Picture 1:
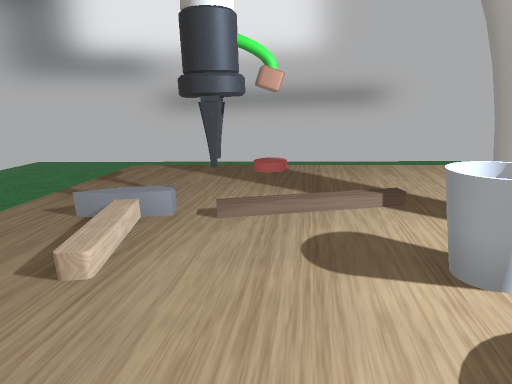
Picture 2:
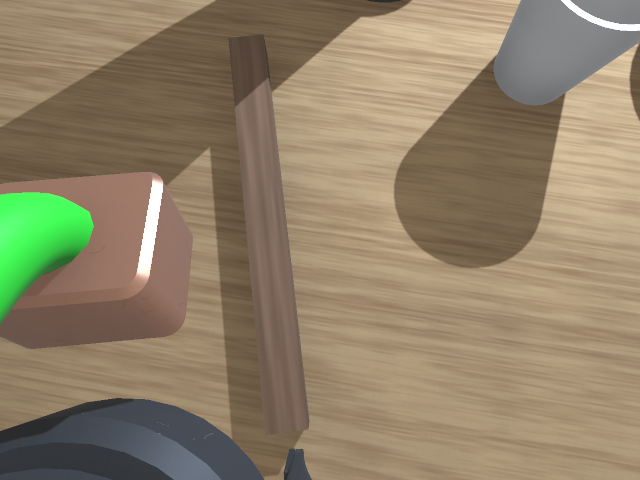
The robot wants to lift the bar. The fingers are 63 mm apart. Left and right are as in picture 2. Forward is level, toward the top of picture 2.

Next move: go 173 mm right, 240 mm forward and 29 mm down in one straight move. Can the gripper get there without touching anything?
No.
